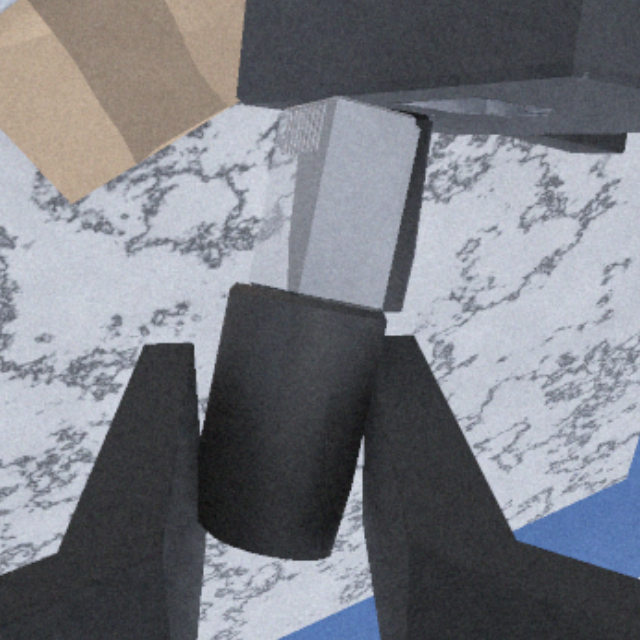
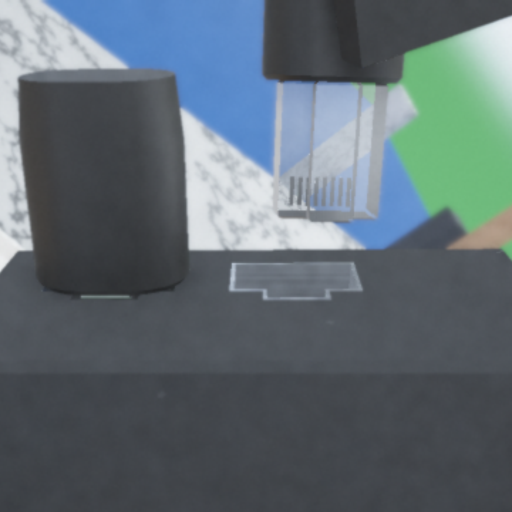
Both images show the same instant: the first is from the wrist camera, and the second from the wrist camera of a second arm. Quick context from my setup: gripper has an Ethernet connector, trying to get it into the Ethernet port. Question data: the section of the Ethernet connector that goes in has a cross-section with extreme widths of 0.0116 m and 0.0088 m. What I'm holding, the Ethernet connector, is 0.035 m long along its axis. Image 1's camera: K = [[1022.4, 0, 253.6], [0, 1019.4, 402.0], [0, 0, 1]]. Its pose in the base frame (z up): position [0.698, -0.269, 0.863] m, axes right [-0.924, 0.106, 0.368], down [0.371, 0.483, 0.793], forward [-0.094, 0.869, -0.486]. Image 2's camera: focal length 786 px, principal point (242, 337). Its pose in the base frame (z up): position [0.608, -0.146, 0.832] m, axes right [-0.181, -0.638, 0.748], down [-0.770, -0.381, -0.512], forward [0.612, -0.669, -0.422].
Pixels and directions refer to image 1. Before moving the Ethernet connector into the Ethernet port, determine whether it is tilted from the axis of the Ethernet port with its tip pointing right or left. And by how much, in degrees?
Right, 5°
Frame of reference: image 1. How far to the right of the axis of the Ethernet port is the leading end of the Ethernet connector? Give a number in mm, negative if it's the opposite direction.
-10
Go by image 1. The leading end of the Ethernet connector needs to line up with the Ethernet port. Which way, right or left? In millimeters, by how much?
Right, 10 mm
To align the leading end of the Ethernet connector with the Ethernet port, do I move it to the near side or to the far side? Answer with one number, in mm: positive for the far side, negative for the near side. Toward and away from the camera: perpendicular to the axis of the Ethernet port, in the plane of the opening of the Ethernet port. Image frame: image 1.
11
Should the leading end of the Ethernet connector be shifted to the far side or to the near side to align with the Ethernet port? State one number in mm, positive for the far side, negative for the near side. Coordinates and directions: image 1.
11
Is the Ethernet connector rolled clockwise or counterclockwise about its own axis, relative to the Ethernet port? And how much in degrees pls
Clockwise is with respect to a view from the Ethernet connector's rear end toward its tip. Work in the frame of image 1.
Counterclockwise, 4°
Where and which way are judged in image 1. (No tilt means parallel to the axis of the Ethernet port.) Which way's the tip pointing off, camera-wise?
Away from the camera.
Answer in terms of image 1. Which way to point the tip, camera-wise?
Toward the camera.
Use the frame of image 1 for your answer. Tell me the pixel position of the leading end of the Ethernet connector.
(346, 111)
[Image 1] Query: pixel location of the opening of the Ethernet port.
(470, 106)
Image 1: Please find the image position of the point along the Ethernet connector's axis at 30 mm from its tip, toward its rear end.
(272, 474)
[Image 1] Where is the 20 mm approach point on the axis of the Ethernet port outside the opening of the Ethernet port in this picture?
(438, 329)
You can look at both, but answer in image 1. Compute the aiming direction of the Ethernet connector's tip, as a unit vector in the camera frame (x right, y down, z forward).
[0.19, -0.97, -0.12]
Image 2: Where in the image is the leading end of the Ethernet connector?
(323, 214)
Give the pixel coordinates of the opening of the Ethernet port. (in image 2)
(294, 276)
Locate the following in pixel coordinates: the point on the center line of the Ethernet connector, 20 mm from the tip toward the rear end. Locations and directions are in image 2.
(334, 34)
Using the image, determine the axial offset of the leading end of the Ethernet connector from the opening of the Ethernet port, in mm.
2 mm
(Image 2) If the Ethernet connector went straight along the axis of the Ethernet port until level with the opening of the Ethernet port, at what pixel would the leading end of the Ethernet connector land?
(322, 234)
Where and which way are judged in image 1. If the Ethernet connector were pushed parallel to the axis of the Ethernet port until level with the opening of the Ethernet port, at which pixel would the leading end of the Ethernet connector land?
(349, 80)
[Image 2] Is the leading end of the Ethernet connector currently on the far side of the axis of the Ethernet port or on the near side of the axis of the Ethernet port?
Far side
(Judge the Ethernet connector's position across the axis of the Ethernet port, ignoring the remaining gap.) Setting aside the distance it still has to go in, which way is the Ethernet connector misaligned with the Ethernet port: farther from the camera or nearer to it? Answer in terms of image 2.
Farther
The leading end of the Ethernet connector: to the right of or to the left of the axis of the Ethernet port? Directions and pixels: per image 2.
Right
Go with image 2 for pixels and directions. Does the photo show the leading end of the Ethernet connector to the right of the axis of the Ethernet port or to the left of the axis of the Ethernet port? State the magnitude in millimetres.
Right, 3 mm
